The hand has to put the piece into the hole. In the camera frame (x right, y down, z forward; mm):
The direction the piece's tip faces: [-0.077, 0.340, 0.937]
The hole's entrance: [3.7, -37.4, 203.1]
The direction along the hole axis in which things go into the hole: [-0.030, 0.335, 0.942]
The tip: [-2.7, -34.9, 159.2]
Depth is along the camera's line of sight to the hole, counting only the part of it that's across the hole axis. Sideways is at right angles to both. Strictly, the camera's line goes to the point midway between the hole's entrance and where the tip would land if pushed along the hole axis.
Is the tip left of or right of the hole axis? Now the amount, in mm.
left, 7 mm
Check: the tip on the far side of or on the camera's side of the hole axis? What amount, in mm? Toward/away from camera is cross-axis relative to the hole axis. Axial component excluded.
camera's side, 17 mm
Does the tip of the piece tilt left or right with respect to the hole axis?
left
